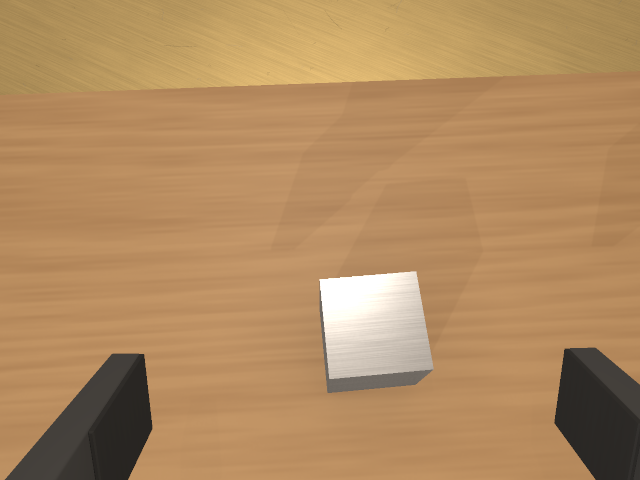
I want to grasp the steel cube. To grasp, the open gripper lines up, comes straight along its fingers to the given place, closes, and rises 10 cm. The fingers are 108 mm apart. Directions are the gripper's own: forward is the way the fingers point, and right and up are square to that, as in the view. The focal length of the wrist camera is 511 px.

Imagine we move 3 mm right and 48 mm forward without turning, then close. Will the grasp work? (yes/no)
yes
